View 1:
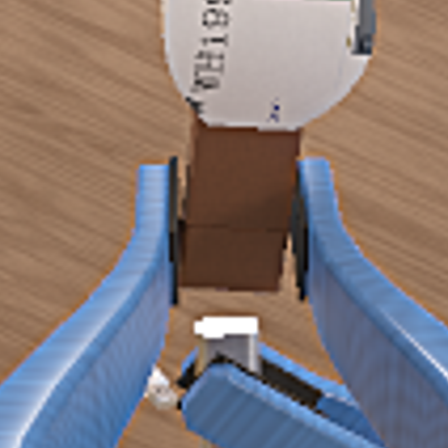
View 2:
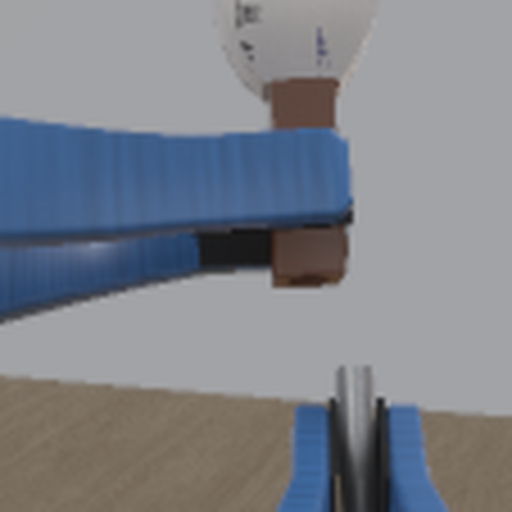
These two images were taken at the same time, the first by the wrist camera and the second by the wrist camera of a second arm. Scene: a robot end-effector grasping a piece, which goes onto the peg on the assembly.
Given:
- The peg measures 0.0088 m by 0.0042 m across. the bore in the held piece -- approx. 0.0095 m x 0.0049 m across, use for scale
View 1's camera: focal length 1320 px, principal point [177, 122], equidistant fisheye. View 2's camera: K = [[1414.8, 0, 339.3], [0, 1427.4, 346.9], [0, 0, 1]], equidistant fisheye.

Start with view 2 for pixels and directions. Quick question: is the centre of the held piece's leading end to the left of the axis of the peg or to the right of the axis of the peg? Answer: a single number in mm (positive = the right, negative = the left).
-5

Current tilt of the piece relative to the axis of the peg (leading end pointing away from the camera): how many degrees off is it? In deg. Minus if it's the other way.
7
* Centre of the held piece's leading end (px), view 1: [227, 275]
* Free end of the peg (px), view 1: [227, 326]
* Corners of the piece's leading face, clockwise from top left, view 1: [176, 256], [273, 261], [280, 295], [178, 289]
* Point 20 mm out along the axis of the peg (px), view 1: [223, 197]
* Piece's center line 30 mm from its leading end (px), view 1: [253, 61]
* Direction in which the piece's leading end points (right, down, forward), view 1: [-0.09, 0.91, 0.41]
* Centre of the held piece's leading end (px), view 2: [308, 281]
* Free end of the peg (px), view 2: [353, 371]
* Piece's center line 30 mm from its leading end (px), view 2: [298, 39]
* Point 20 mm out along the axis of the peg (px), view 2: [345, 209]
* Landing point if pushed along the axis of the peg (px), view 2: [312, 373]
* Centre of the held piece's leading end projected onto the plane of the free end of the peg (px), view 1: [228, 345]
